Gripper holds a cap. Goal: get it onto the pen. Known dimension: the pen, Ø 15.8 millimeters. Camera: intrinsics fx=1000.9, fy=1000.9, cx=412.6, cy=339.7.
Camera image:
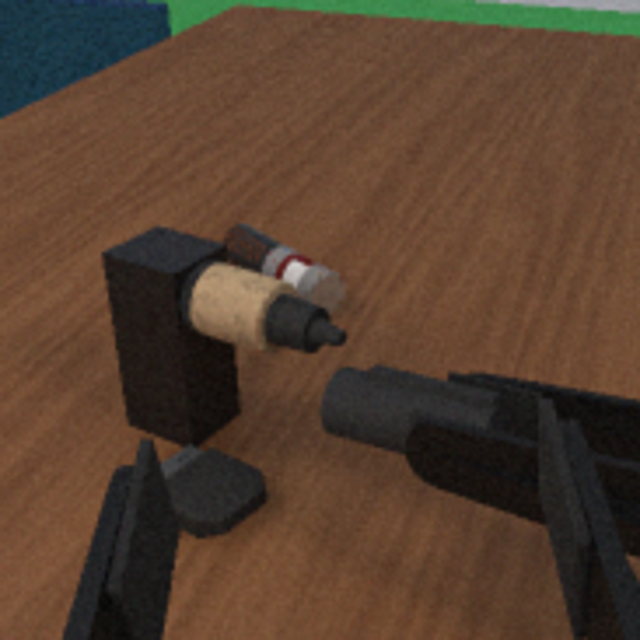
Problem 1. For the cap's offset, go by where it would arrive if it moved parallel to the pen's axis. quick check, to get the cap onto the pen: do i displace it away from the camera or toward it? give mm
away from the camera, 14.3 mm
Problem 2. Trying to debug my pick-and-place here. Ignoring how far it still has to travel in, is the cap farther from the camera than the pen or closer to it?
Closer
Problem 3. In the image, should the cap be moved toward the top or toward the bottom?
Top
